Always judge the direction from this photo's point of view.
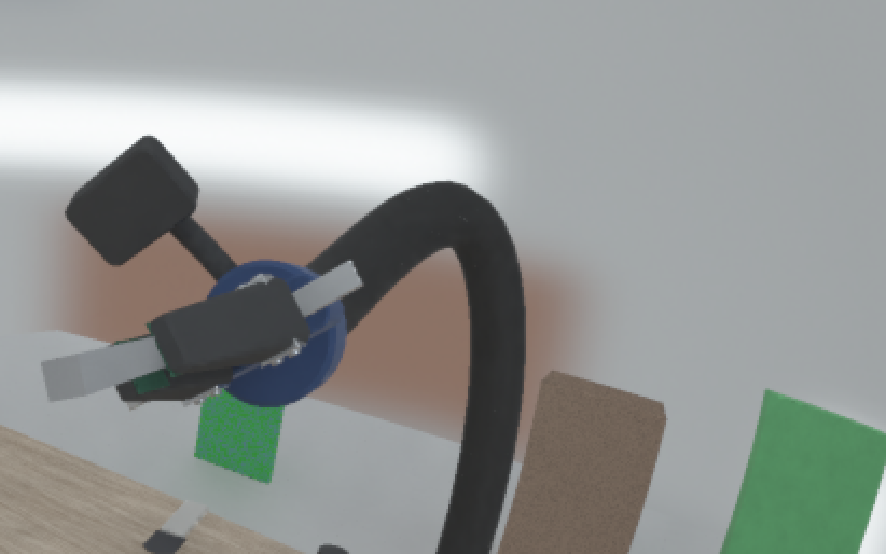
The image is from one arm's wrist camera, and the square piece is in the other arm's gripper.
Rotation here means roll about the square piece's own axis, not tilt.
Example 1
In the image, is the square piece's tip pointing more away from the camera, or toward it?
toward
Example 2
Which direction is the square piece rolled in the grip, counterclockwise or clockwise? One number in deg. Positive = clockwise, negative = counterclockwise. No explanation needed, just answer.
16
